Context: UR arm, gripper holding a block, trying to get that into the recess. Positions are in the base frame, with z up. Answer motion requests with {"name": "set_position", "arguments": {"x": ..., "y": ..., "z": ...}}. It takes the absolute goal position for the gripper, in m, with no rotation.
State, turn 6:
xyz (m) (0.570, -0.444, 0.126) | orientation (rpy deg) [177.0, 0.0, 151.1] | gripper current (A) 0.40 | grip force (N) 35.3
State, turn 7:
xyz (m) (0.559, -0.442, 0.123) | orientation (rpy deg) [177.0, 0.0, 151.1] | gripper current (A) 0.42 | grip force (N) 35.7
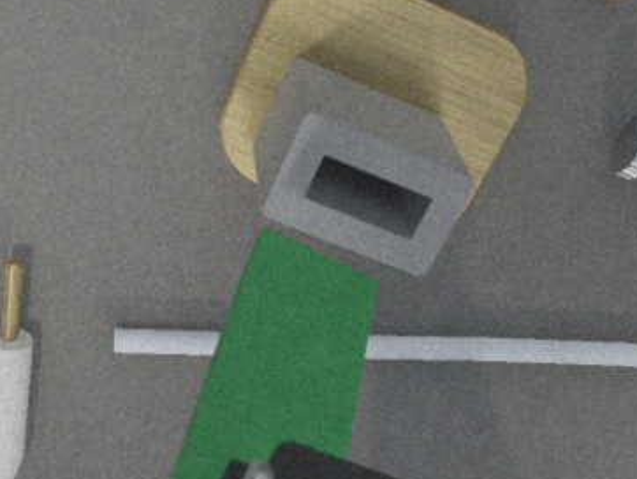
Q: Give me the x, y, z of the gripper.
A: (0.559, -0.442, 0.123)
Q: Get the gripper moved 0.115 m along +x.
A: {"name": "set_position", "arguments": {"x": 0.674, "y": -0.442, "z": 0.123}}
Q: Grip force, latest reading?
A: 35.7 N
